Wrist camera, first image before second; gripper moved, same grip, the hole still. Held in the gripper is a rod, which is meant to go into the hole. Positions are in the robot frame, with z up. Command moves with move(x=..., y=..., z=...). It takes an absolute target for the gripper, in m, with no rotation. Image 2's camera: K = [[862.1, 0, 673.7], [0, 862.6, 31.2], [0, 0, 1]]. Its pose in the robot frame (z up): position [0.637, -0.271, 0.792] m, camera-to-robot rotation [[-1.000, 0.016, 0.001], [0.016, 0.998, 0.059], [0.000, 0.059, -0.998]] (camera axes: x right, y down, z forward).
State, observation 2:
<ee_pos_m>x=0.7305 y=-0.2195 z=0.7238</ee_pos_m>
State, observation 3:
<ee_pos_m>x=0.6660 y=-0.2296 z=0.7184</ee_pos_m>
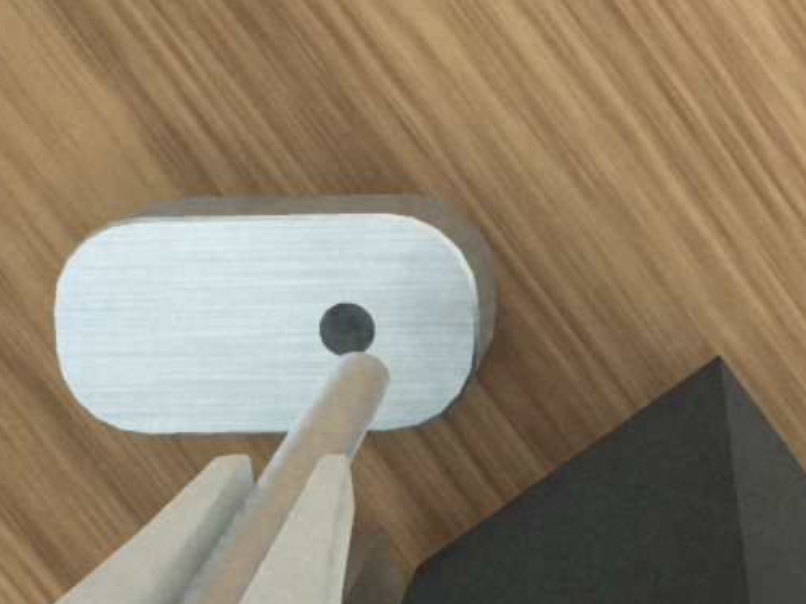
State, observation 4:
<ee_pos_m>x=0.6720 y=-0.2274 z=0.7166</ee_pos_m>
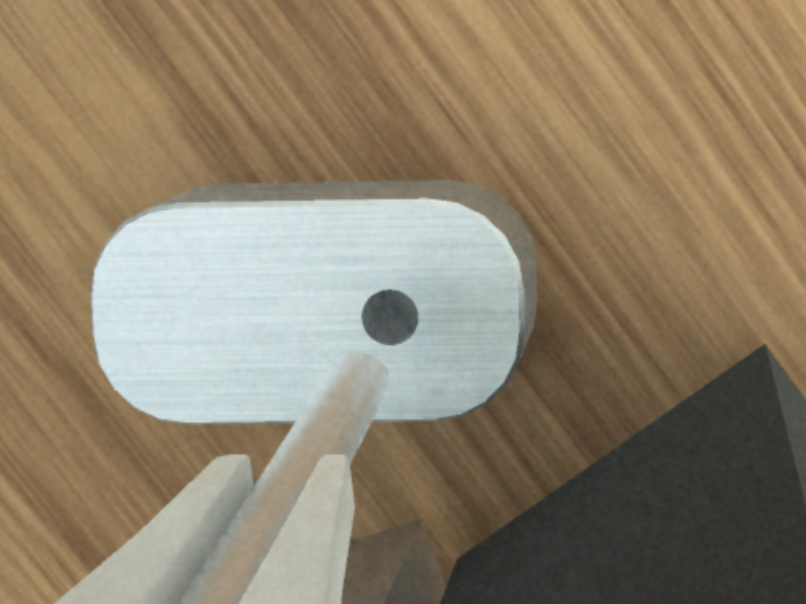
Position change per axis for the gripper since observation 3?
x=0.0060 y=0.0022 z=-0.0018

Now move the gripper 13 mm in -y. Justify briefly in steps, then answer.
Now at x=0.6720 y=-0.2274 z=0.7166
Move by x=0.0000 y=-0.0130 z=0.0000
x: 0.6720 + 0.0000 = 0.6720
y: -0.2274 - 0.0130 = -0.2404
z: 0.7166 + 0.0000 = 0.7166
So: move(x=0.6720, y=-0.2404, z=0.7166)
